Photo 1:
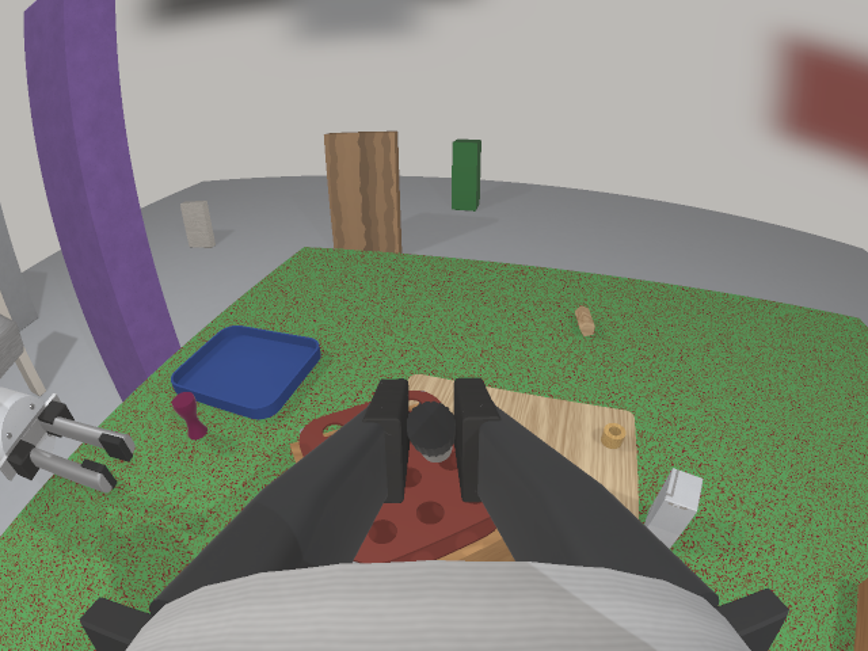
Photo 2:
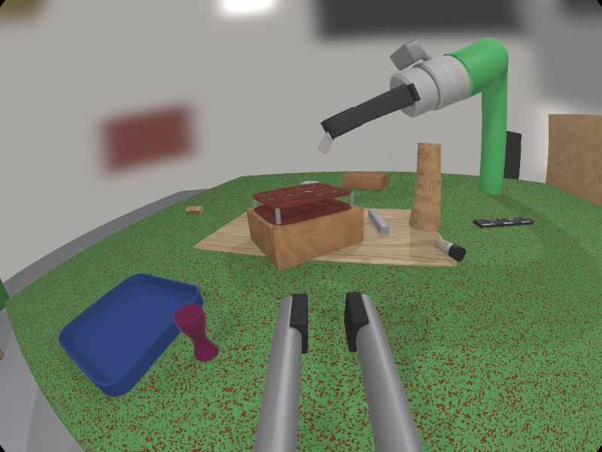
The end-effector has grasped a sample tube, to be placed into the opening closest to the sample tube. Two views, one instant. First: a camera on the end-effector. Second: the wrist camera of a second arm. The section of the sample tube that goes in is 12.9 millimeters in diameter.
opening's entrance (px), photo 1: [430, 512]
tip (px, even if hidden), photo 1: [436, 447]
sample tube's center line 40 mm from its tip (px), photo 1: [430, 425]
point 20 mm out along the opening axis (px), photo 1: [429, 488]
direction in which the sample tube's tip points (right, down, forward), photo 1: [0.05, 0.45, 0.89]
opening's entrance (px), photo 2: [324, 187]
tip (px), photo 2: [321, 151]
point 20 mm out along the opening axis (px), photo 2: [323, 172]
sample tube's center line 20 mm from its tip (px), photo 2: [329, 138]
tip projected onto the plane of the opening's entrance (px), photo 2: [323, 187]
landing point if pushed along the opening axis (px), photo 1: [436, 511]

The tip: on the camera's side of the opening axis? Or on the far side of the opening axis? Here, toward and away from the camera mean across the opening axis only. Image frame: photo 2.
far side

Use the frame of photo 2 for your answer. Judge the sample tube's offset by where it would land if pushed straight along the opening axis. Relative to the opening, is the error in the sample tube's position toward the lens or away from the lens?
Away from the lens

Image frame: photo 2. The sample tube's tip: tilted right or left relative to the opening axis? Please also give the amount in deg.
left, 32°

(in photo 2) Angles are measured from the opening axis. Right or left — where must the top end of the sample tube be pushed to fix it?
It must be pushed to the left.

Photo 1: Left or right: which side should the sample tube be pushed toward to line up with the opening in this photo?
left
